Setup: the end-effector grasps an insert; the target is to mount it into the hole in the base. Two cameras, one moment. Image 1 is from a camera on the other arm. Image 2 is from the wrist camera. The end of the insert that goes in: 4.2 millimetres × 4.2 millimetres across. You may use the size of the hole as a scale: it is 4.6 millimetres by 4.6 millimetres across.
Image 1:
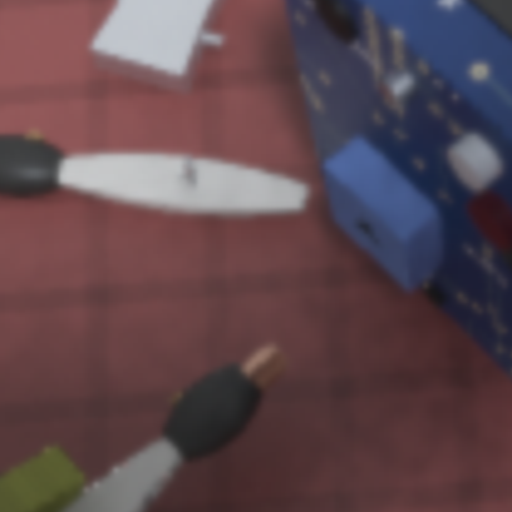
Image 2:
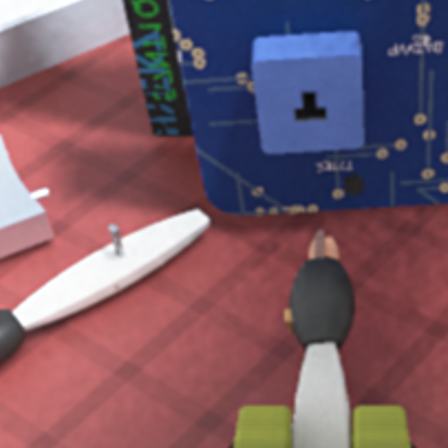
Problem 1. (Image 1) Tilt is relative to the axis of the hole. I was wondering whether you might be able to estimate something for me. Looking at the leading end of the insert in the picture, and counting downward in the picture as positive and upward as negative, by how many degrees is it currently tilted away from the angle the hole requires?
-3.0°
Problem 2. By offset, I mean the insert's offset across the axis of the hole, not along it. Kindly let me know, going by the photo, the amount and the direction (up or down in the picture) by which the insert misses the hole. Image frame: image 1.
Down, 5 mm
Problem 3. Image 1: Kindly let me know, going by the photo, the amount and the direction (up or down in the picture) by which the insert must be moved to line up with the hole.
Up, 5 mm
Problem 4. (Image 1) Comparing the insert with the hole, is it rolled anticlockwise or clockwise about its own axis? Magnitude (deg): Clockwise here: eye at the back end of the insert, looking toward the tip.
Anticlockwise, 8.0°
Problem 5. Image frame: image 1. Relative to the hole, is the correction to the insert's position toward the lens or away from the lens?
Toward the lens
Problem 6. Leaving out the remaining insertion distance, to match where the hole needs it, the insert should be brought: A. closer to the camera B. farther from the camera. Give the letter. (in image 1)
A
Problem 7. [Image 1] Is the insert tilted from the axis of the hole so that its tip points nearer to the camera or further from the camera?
Nearer
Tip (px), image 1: (279, 350)
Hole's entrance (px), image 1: (367, 229)
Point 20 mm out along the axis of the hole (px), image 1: (256, 321)
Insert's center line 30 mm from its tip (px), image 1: (119, 499)
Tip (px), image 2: (322, 236)
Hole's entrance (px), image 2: (309, 106)
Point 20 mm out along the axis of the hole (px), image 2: (311, 187)
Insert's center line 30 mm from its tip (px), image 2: (322, 411)
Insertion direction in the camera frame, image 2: [-0.02, -0.79, 0.61]
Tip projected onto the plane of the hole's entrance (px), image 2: (320, 161)
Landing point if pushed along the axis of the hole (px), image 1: (377, 267)
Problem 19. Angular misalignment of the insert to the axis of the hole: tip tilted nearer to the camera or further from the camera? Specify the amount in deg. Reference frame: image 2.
Nearer, 11.7°
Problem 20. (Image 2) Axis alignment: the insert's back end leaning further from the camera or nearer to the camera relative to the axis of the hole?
Further
